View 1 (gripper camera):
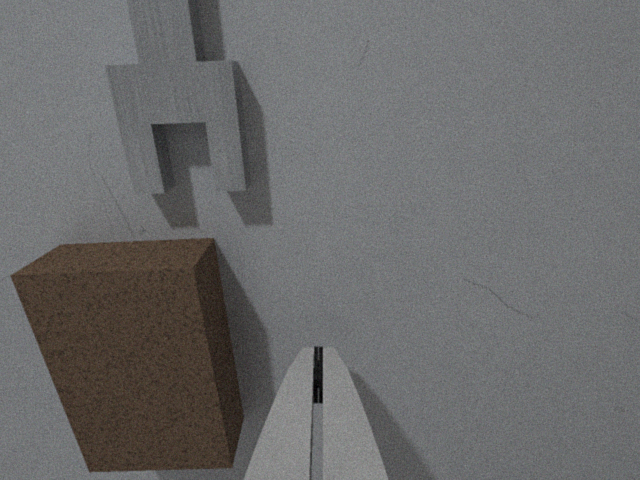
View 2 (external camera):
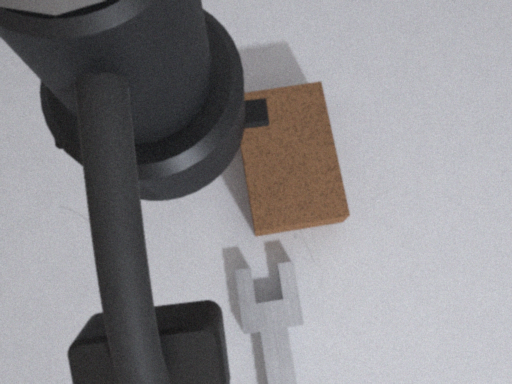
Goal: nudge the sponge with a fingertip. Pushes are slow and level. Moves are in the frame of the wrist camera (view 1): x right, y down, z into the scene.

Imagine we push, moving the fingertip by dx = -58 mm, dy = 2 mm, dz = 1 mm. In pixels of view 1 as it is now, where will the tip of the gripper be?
(174, 361)

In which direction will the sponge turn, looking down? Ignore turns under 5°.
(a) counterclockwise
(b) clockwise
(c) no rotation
c

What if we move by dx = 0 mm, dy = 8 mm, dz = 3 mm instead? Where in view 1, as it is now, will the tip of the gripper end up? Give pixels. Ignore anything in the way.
(318, 376)

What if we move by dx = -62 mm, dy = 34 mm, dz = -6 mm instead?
(156, 451)
